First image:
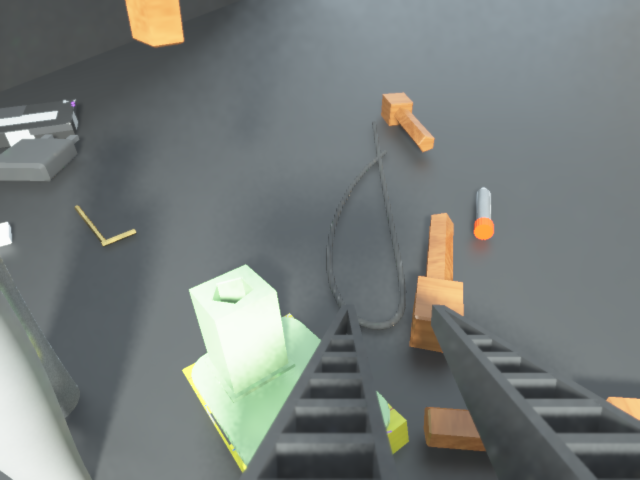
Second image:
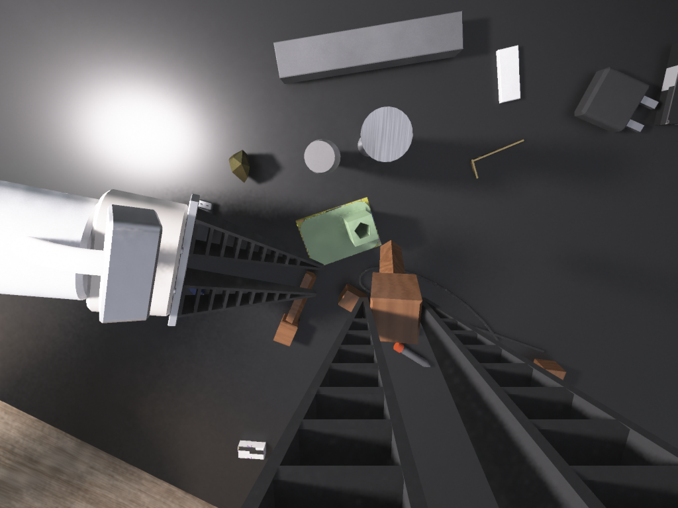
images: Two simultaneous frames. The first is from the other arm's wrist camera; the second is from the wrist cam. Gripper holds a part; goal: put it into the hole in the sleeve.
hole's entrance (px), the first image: [231, 290]
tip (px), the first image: [161, 39]
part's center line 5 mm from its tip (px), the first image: [158, 20]
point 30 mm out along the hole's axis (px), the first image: [215, 221]
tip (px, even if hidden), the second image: [390, 249]
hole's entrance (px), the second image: [363, 230]
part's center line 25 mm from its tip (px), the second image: [391, 263]
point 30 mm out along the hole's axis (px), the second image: [369, 236]
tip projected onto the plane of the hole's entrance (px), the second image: [366, 227]
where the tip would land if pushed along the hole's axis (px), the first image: [222, 288]
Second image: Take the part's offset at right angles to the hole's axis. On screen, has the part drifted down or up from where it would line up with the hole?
Up
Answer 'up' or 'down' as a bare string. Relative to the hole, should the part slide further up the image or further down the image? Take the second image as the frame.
down
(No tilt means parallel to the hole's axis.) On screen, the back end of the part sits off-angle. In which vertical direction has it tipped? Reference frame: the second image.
Down
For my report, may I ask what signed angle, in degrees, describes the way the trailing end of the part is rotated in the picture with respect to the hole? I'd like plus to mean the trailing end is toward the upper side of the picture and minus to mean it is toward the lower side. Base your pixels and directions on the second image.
-5°
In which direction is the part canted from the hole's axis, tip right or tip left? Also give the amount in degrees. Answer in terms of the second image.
14 deg right
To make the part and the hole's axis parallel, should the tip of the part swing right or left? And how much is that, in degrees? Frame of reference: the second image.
14 deg left
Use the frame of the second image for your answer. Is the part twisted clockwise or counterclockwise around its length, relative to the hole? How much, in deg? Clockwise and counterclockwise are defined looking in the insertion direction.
18 deg clockwise
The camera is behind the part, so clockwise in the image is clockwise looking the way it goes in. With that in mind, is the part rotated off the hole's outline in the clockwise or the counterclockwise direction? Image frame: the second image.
It's rotated off in the clockwise direction.
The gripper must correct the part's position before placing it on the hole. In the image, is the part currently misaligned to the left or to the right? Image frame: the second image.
To the right
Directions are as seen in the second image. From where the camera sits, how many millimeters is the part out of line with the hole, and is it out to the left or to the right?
2.8 mm, to the right
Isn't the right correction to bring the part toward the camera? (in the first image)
Yes
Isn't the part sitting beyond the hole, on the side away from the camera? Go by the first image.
Yes
